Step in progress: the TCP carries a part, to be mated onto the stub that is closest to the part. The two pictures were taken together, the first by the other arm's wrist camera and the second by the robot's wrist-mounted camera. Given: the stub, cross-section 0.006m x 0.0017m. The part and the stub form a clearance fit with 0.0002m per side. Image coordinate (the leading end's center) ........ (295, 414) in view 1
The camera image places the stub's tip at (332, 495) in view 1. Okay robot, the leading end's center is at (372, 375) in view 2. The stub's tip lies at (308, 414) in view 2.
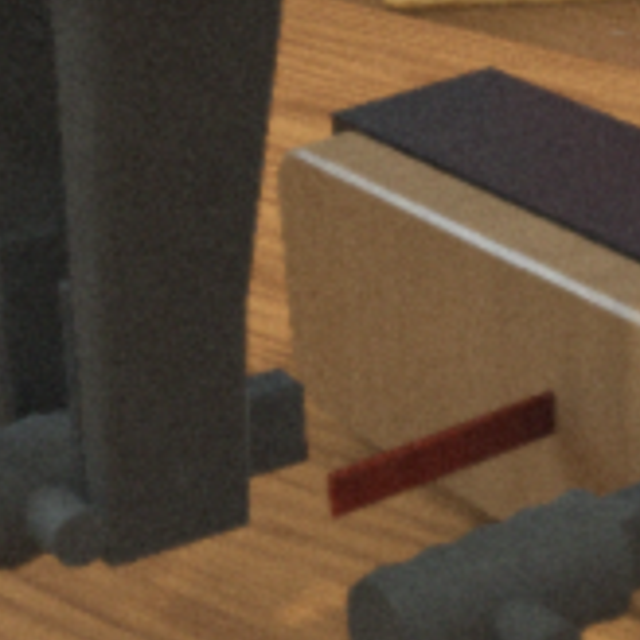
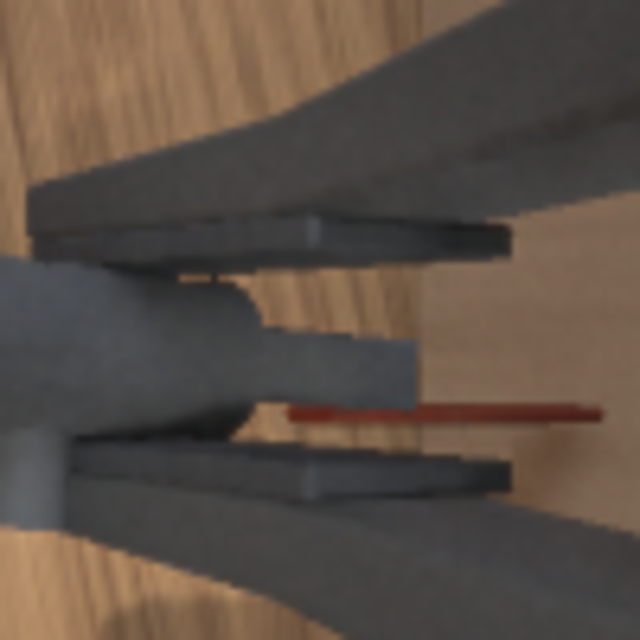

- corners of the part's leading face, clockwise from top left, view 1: (280, 365), (305, 383), (309, 462), (285, 444)
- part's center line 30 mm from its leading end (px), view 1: (54, 483)
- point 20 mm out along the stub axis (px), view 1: (183, 552)
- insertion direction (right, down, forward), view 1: [0.80, -0.35, 0.48]
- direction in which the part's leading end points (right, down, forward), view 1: [0.84, -0.30, 0.45]
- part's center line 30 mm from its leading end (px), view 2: (68, 349)
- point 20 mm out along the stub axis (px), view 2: (117, 415)
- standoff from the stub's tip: 1.7 mm
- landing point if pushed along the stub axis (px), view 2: (388, 375)
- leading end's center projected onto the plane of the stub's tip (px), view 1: (307, 409)
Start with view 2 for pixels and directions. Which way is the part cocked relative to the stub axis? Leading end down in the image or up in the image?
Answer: down
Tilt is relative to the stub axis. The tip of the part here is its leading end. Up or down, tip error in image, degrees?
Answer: Down 3.4°
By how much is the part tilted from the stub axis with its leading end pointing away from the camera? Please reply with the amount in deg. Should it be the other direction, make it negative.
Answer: 1.9
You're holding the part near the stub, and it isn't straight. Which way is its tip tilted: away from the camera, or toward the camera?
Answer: away
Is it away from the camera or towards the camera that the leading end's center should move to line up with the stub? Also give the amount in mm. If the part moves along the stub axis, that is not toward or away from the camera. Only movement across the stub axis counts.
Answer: away, 9.9 mm
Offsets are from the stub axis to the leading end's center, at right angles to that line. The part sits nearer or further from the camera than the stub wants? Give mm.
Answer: Nearer, 9.9 mm.
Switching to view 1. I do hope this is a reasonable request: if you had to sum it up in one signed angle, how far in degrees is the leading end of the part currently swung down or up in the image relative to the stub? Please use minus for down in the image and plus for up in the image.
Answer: -3.3°
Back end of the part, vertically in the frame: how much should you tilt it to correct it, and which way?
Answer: 3.3°, down
